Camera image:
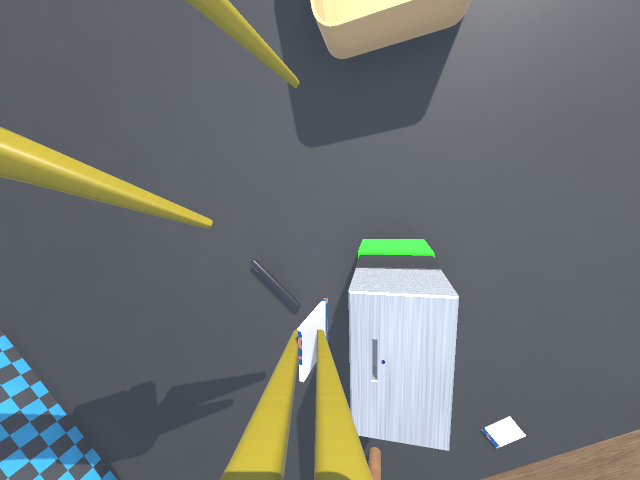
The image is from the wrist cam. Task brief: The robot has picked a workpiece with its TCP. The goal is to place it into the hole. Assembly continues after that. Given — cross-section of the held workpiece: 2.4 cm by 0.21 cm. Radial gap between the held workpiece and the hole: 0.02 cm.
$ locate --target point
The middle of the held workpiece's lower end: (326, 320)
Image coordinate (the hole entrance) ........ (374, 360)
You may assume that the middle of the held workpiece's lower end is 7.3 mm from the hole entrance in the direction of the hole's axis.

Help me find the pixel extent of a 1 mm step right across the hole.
1.9
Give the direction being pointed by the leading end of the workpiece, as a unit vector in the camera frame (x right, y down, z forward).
[0.35, -0.19, 0.92]
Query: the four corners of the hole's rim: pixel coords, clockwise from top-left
(372, 340), (376, 340), (376, 381), (372, 380)
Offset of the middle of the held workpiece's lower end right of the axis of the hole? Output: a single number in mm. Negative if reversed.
-29
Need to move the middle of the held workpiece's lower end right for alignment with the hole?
Yes
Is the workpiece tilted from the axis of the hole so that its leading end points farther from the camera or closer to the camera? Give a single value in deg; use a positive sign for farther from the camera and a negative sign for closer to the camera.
-1.4
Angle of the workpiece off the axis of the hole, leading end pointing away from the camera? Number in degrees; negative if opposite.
-1.4
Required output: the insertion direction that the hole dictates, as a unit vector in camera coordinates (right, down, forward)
[0.22, -0.19, 0.96]
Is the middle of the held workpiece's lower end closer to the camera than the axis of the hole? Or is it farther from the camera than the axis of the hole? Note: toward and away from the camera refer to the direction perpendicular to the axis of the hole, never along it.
Closer
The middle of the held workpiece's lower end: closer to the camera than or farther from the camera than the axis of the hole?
Closer
